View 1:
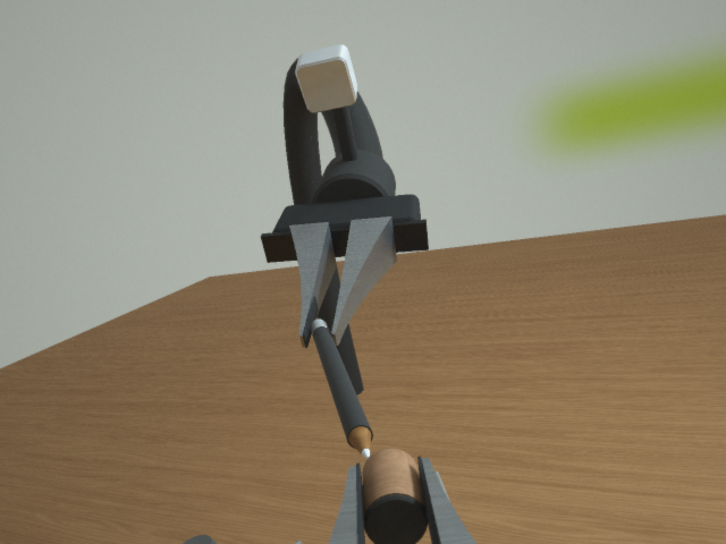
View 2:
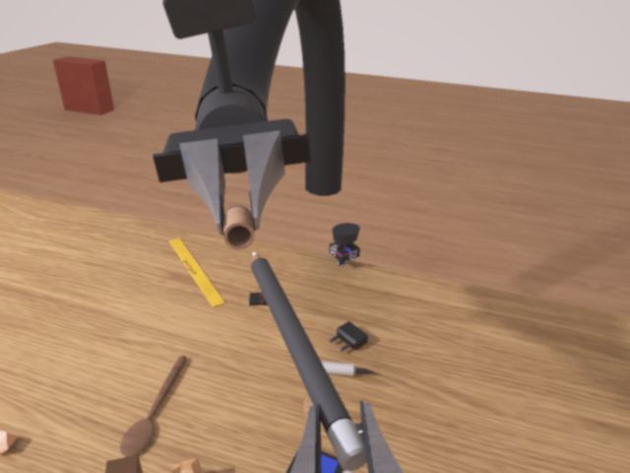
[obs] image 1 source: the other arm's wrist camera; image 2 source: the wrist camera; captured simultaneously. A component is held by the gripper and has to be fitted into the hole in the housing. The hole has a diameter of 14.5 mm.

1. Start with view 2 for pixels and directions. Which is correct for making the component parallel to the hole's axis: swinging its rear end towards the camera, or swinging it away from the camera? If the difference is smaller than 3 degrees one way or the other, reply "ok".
ok

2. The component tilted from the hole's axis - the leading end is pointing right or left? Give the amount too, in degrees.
10 degrees left

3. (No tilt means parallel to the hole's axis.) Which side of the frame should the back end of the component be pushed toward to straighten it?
Left

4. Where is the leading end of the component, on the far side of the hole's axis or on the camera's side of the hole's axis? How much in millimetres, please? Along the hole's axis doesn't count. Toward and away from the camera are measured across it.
3.2 mm to the far side

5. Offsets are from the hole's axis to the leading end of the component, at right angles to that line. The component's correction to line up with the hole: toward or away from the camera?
Toward
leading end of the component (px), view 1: (367, 457)
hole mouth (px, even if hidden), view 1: (390, 473)
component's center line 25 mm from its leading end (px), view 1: (354, 423)
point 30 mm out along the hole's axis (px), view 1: (384, 425)
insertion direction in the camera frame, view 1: [0.02, 0.26, -0.97]
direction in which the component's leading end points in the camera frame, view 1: [0.20, 0.23, -0.95]
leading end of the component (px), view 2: (253, 253)
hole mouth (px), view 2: (239, 236)
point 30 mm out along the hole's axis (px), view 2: (240, 262)
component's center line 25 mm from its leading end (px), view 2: (264, 275)
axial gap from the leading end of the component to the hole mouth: 15.6 mm
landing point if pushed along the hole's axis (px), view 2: (252, 240)
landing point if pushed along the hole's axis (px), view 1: (369, 485)

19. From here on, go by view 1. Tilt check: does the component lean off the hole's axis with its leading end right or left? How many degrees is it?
10 degrees right

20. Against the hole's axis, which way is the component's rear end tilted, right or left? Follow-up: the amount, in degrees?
10 degrees left
